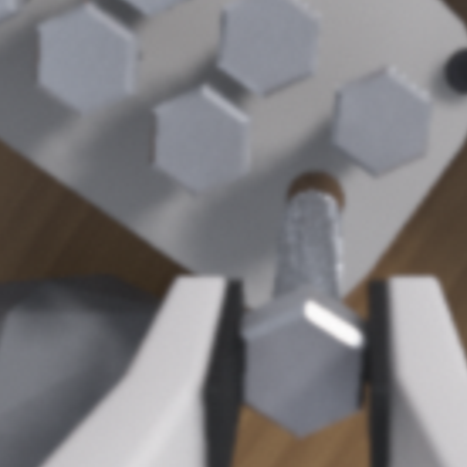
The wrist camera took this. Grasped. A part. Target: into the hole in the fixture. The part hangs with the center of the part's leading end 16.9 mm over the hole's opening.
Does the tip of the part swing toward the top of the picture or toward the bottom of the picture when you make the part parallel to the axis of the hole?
down
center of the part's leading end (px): (312, 219)
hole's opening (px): (315, 199)
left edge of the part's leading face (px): (283, 219)
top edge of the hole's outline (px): (315, 170)
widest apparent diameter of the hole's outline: 59 px
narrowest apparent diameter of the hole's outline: 58 px
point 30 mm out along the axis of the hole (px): (308, 234)
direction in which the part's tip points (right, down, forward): [-0.01, -0.38, 0.92]
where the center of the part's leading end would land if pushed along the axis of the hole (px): (315, 201)
